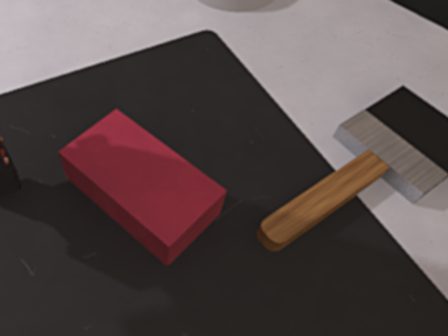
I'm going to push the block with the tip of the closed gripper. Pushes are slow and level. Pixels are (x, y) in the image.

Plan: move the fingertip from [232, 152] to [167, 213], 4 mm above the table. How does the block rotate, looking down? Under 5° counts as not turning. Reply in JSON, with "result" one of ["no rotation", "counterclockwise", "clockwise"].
{"result": "clockwise"}
